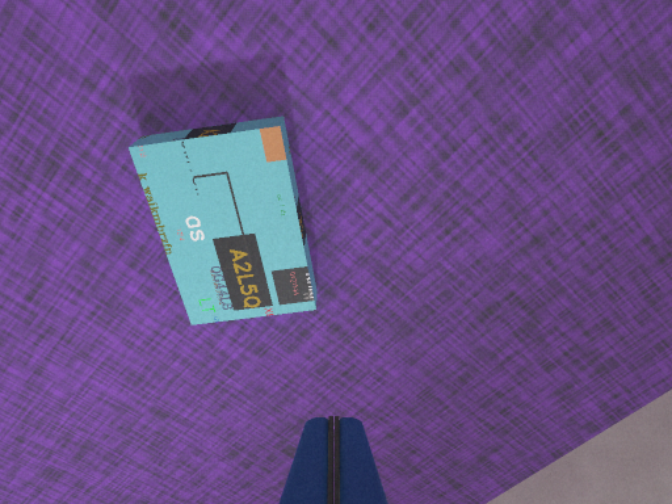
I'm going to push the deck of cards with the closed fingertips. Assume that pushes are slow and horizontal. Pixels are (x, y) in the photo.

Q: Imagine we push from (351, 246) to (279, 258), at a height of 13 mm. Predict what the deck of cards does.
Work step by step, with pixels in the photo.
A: In the photo, it goes mostly left.
The center of mass is at (234, 228). Projected to the push's height, it's at (232, 232).
The push's line passes below the center of mass.
Pushing left, below the center of mass, turns it clockwise.
Answer: It slides, and turns clockwise by about 15° (seen from above).
